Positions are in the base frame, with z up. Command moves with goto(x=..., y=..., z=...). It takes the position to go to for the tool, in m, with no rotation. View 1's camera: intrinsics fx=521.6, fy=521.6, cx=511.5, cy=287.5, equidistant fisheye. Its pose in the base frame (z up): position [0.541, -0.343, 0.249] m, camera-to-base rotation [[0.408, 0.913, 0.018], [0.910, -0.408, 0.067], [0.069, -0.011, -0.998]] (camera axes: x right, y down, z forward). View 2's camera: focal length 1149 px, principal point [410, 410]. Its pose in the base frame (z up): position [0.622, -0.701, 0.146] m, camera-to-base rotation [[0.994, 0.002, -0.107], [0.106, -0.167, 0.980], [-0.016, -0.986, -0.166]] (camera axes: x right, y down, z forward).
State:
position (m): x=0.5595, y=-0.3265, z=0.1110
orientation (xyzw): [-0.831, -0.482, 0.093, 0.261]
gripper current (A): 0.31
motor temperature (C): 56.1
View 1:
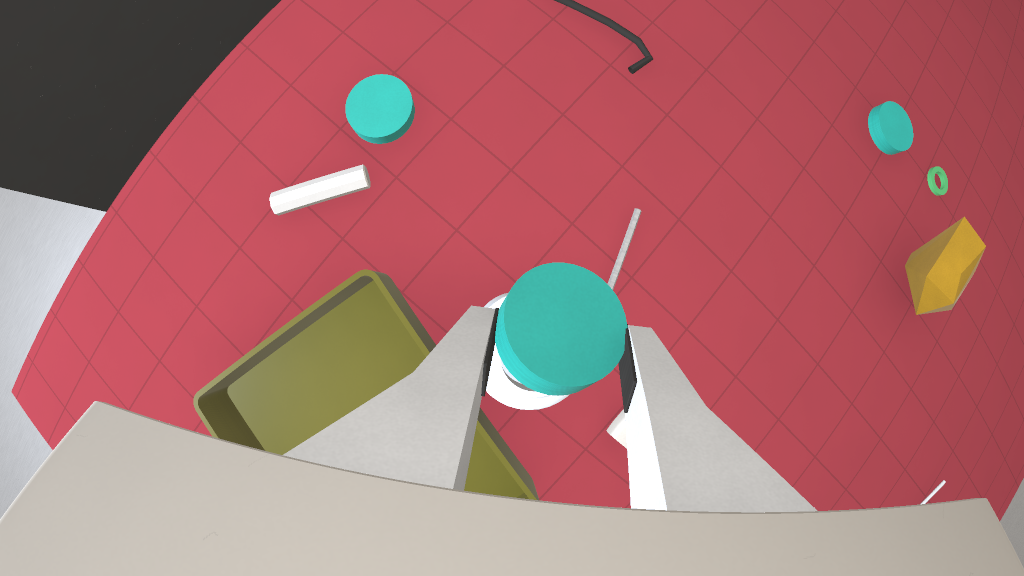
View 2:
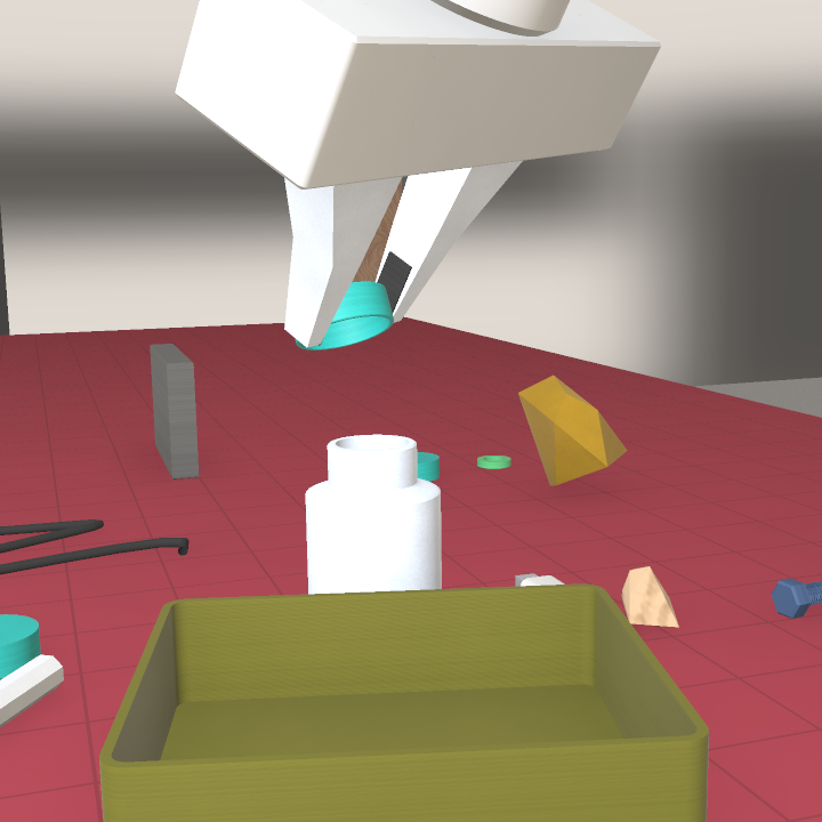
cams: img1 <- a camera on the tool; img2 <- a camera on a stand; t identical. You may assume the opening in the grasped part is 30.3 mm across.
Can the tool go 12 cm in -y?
goto(x=0.5595, y=-0.4465, z=0.1110)
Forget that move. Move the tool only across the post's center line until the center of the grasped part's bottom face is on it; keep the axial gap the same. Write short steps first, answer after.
Now at x=0.5595, y=-0.3265, z=0.1110
Move by x=0.0087, y=-0.0047, z=0.0000
x: 0.5595 + 0.0087 = 0.5682
y: -0.3265 - 0.0047 = -0.3312
z: 0.1110 + 0.0000 = 0.1110
Final answer: goto(x=0.5682, y=-0.3312, z=0.1110)
